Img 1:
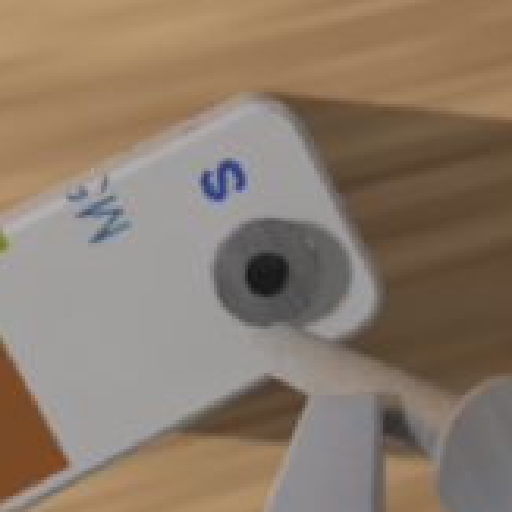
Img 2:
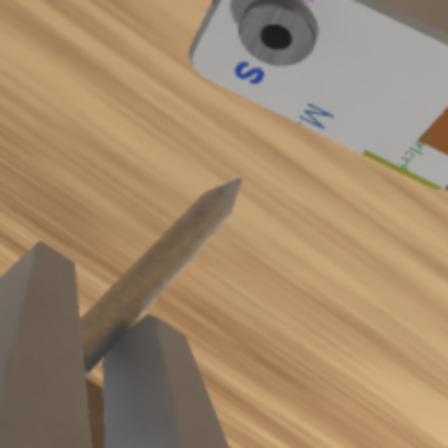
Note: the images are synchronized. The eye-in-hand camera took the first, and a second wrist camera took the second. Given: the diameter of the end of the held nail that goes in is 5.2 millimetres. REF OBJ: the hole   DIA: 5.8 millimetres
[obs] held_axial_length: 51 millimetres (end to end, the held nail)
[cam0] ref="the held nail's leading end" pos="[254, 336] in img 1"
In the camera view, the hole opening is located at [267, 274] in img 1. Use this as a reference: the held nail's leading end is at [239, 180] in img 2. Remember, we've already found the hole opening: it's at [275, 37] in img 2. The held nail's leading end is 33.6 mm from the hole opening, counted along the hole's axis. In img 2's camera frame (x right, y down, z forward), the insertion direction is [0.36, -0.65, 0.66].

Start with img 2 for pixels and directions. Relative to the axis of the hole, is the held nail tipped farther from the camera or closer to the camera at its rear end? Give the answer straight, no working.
Closer

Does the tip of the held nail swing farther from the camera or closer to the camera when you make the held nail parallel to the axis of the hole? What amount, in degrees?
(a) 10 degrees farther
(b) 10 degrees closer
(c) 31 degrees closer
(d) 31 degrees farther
b

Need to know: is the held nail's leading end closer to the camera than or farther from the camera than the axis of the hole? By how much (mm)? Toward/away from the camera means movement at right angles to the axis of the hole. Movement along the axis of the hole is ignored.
Farther, 1.0 mm

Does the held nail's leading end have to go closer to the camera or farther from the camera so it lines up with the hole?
Closer

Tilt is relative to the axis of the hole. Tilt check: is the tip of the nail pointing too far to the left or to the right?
right

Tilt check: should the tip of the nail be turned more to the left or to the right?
left

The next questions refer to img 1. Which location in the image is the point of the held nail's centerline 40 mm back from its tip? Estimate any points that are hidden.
[436, 423]

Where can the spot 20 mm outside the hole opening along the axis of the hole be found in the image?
[274, 304]

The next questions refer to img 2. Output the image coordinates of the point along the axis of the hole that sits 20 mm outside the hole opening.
[248, 111]

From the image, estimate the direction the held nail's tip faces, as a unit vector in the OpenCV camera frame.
[0.57, -0.42, 0.70]

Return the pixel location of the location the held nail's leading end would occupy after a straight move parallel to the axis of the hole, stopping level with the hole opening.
[287, 45]

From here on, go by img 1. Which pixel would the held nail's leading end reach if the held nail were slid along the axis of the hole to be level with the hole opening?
[247, 279]
